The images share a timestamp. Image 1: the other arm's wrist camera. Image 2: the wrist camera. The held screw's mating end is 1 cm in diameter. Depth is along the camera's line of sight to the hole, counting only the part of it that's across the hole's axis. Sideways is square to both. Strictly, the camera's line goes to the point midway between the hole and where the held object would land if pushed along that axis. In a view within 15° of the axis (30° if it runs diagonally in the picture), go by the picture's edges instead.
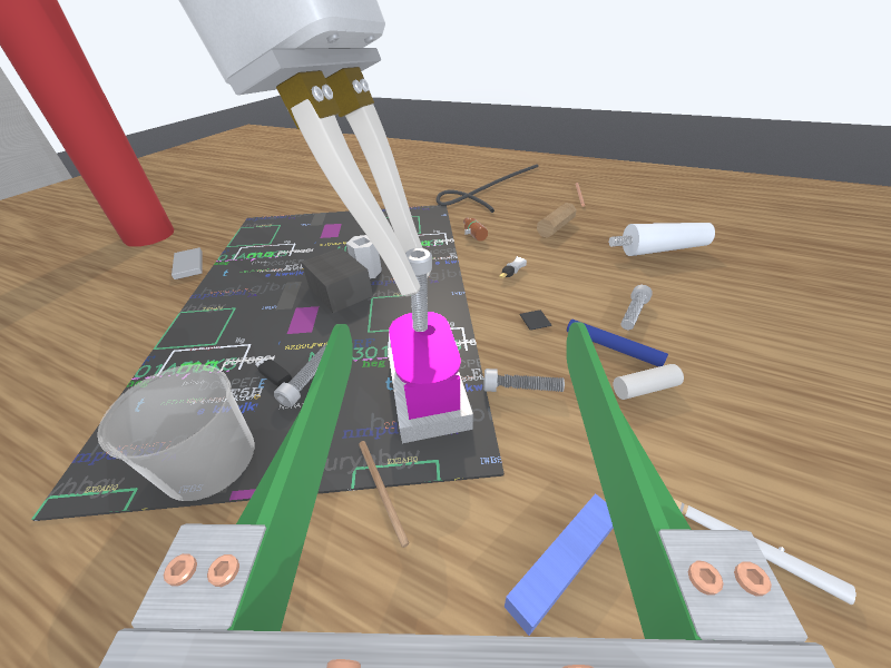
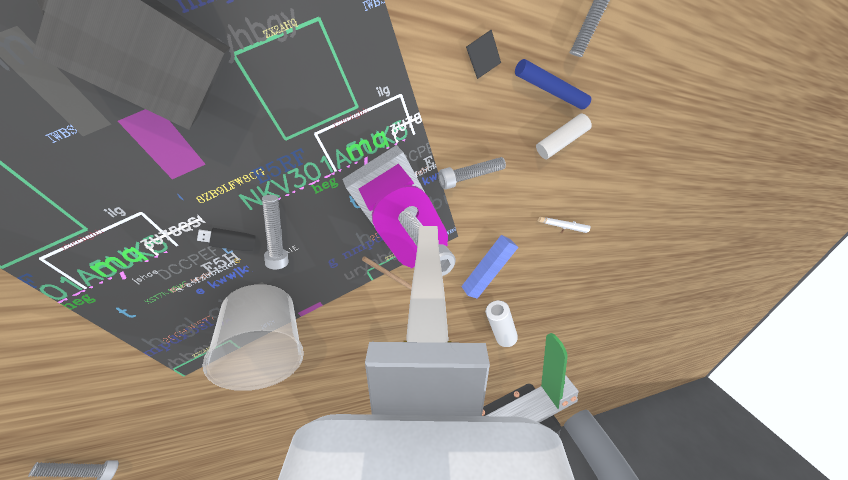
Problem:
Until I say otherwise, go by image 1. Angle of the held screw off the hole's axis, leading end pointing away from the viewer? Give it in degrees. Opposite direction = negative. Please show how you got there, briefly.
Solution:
Leading end at (420, 327)
50 mm back along its center line: (418, 259)
If it were straight, that would be at (413, 258)
The difference has a component of 0.9 px toward the viewer
At about 0.9 px/mm, that's 0.9 / 0.9 = 1.0 mm
Its tail end leans asin(1.0 / 50) = 1° that way, so its leading end points away from the viewer
Answer: +1
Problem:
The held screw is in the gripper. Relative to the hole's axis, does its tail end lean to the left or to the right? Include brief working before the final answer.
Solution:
Leading end at (420, 327)
50 mm back along its center line: (418, 259)
If it were straight, that would be at (413, 258)
The difference has a component of 4.4 px to the right
At about 1.8 px/mm, that's 4.4 / 1.8 = 2.4 mm
Its tail end leans asin(2.4 / 50) = 3° that way, so its leading end points to the left
Answer: Right
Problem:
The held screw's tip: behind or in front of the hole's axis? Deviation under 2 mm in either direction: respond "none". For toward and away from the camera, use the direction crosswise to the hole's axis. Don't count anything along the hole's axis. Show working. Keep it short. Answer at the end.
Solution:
Image 1: leading end at (420, 327), hole at (426, 330)
Image 2: leading end at (405, 216), hole at (410, 213)
Let g be the gap along the axis, d the offset away from image 1's camera, and s the offset to the right in image 1
s ≈ -3.9 mm
In image 1 it looks 2.2 mm out along the axis: 0.77 g + 0.64 d + 0.01 s = 2.2
In image 2 it looks -0.4 mm out along the axis: 0.57 g - 0.81 d + 0.12 s = -0.4
Solving: g = 1.9 mm, d = 1.2 mm
Answer: none
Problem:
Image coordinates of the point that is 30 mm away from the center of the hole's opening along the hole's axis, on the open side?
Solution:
(423, 291)
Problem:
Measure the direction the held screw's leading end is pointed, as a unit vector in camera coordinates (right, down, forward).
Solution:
[-0.02, 0.75, 0.66]
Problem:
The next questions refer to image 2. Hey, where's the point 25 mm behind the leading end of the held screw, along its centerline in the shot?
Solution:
(421, 237)
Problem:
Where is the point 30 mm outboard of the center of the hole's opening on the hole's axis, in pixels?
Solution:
(427, 239)
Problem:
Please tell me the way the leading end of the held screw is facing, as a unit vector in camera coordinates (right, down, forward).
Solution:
[-0.40, -0.53, 0.75]
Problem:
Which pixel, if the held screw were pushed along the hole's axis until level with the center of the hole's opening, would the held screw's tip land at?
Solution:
(404, 215)
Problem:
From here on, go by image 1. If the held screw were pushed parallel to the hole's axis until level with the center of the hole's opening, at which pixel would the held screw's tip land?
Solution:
(420, 329)
